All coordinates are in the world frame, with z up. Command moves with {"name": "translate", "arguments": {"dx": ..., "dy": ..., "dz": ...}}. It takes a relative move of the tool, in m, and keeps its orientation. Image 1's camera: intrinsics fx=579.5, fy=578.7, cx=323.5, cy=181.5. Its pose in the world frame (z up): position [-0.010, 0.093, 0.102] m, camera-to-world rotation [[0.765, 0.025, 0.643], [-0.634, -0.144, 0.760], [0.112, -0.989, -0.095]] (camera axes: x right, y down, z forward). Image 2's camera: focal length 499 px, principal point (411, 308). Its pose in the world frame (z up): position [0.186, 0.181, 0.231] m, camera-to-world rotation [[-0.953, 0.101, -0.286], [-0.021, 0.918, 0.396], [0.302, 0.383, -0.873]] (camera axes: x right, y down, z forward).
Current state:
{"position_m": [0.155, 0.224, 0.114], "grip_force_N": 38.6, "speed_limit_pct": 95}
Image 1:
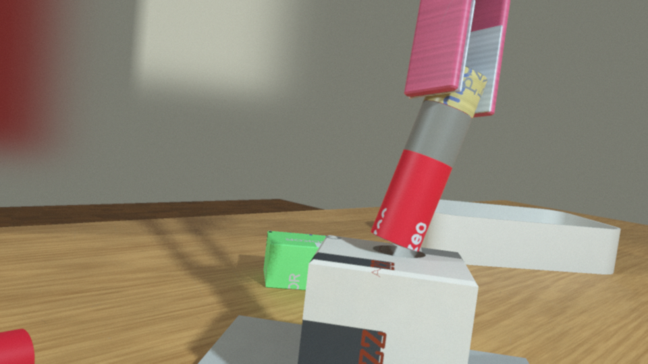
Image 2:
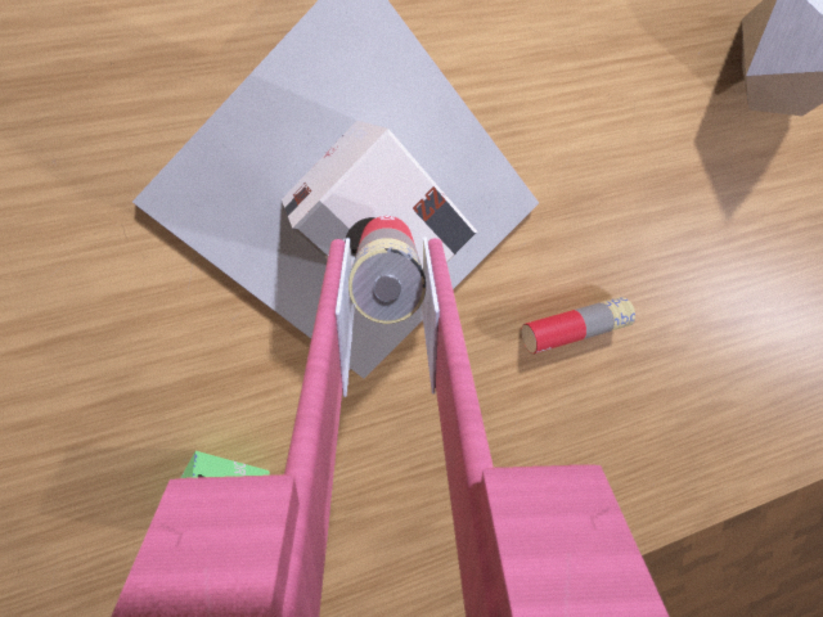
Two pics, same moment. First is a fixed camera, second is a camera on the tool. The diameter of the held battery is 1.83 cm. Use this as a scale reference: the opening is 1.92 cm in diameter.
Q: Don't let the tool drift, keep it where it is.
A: {"name": "translate", "arguments": {"dx": 0.000, "dy": 0.000, "dz": 0.000}}

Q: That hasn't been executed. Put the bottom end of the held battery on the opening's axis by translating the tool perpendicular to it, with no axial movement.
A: {"name": "translate", "arguments": {"dx": 0.005, "dy": 0.002, "dz": 0.000}}

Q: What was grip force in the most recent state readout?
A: 38.6 N
